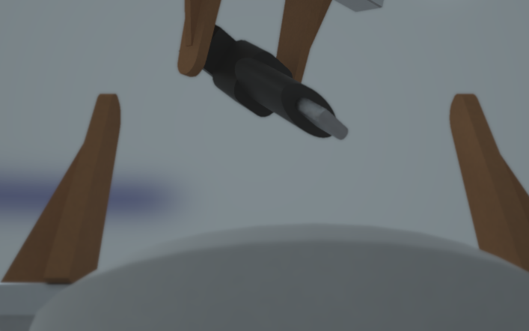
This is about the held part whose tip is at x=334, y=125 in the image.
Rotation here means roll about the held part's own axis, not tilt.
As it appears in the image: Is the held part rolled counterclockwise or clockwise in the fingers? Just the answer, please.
clockwise
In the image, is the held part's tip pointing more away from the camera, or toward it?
toward
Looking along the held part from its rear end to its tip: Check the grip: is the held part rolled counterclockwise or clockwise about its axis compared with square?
counterclockwise
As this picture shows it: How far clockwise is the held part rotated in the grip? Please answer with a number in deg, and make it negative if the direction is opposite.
15
